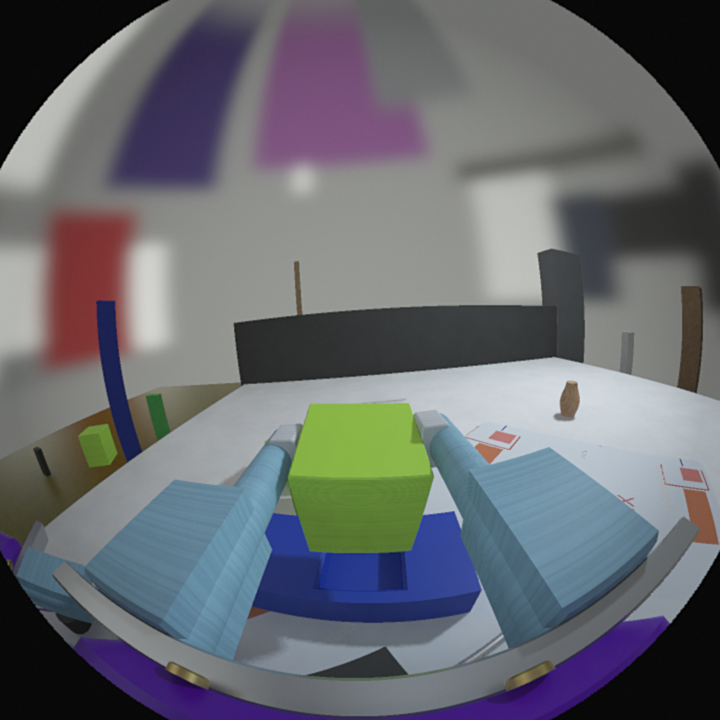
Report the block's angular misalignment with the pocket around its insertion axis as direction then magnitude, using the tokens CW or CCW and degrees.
CCW 4
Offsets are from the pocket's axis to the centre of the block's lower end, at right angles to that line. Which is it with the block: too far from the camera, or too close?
Too close to the camera, 2 mm.
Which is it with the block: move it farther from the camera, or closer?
Move it farther from the camera, 2 mm.
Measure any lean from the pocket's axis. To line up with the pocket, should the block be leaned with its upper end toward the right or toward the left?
Its upper end should be leaned toward the left.
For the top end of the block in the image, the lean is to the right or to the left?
right
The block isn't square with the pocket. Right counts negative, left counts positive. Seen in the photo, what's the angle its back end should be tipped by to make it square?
3°
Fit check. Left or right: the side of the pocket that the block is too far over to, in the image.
Right
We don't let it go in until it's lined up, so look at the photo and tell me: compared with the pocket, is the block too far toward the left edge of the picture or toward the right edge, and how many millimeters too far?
Toward the right edge, 1 mm
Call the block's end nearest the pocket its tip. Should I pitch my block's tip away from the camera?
No.
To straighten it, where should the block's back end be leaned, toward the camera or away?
It should be leaned away from the camera.
